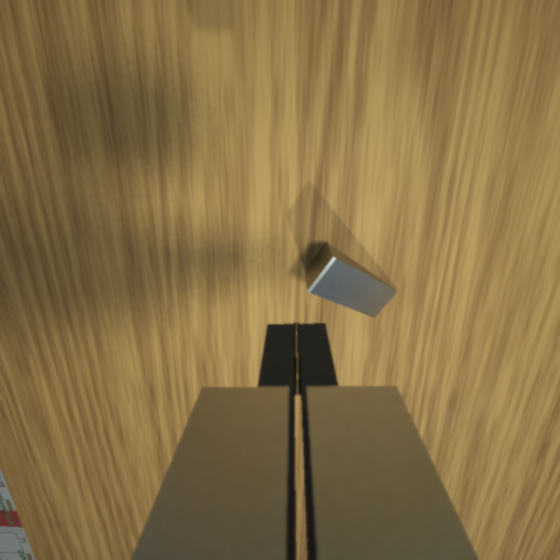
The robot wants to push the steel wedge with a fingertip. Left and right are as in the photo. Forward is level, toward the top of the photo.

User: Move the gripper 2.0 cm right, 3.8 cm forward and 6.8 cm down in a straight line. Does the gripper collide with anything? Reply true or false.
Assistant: false
